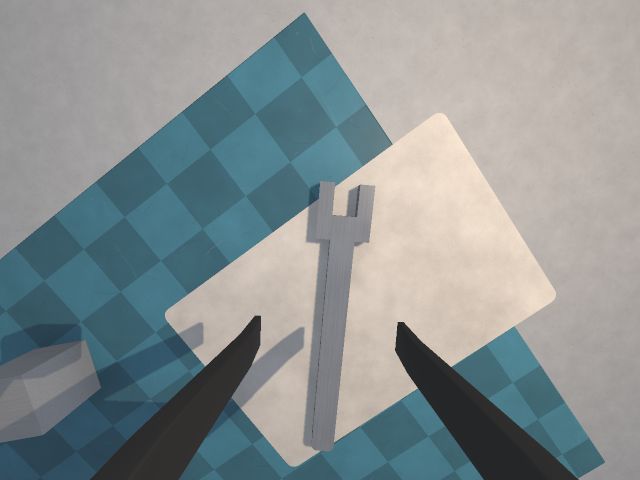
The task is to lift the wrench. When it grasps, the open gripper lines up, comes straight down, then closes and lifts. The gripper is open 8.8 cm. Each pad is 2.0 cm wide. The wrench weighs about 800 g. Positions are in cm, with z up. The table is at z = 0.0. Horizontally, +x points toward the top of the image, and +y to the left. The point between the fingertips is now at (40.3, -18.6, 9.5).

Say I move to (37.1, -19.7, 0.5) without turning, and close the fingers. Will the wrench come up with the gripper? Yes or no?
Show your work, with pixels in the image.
Open fingertips: (292, 316) and (377, 320)
Their height above the table: 0.5 cm
Way in: clear.
The fingers overlap it by 0.9 cm from their tips.
Width at the pads: 2.4 cm
Once gripped, the pads press on it head-on.
Weight: about 800 g
Center of mass: (334, 311), 0.9 cm horizontally from the middle of where it's gripped
The pads can hold that.
Answer: Yes

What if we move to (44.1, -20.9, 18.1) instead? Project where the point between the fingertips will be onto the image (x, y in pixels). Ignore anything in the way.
(422, 355)

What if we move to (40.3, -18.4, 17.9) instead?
(331, 469)

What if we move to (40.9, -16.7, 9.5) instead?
(298, 324)

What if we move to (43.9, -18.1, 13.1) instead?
(320, 299)

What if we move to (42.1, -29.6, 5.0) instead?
(459, 285)

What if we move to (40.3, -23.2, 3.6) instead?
(377, 300)

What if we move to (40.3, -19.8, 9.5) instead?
(347, 333)

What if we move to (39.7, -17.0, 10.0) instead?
(302, 345)
